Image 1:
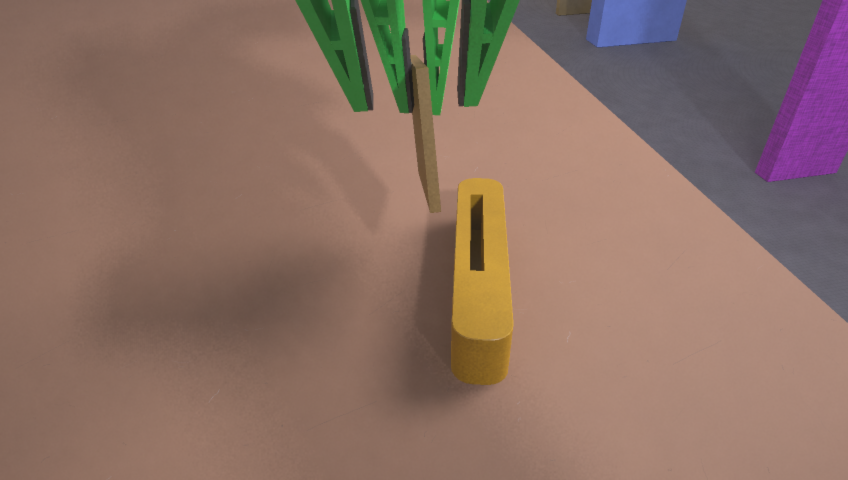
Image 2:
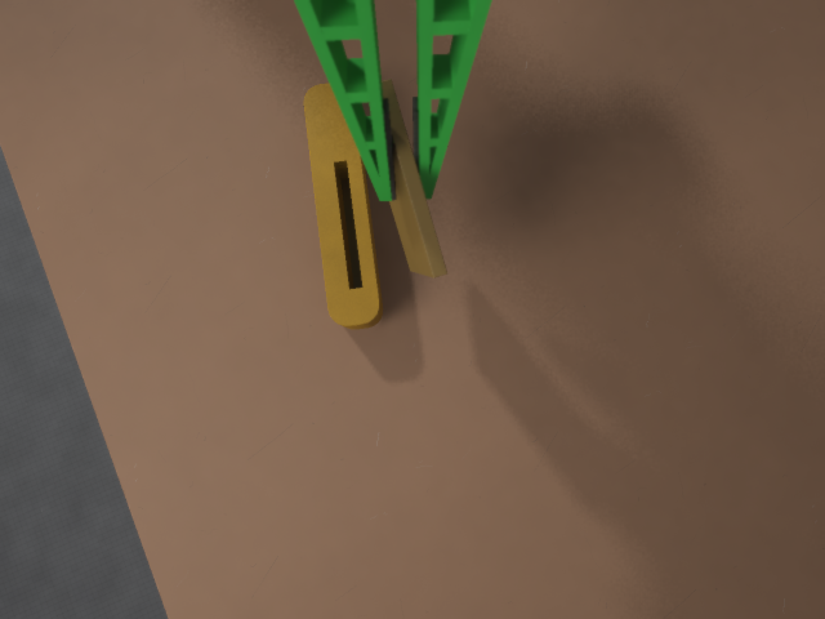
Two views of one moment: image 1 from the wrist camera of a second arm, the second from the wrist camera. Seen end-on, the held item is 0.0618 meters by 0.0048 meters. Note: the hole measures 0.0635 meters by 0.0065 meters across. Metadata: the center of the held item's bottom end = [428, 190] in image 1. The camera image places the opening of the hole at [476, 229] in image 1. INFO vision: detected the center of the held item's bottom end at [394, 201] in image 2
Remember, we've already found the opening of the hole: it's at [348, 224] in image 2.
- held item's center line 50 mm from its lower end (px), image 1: [417, 82]
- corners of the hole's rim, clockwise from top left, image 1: [470, 194], [482, 194], [484, 271], [469, 270]
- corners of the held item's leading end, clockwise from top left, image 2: [368, 132], [379, 129], [420, 267], [410, 270]
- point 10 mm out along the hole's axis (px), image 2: [345, 217]
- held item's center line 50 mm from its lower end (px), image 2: [409, 185]
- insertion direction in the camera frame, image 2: [-0.01, 0.10, 0.99]
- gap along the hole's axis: 22.1 mm
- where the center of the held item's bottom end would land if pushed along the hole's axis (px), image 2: [396, 216]
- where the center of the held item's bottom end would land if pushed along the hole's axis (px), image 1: [429, 228]
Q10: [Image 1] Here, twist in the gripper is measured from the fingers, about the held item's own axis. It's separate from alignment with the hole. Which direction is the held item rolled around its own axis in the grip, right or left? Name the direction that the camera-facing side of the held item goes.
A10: right
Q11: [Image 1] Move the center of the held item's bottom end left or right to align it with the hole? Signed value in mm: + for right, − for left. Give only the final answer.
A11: 23.7
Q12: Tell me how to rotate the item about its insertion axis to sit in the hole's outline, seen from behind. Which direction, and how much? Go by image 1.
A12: Clockwise, 10 degrees
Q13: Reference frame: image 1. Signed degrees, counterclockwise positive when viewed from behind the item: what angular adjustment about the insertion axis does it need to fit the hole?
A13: -10
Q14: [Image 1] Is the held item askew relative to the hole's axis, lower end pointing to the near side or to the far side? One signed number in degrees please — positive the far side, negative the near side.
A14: -14
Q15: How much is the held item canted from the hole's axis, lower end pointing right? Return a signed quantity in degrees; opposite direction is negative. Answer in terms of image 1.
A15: 5
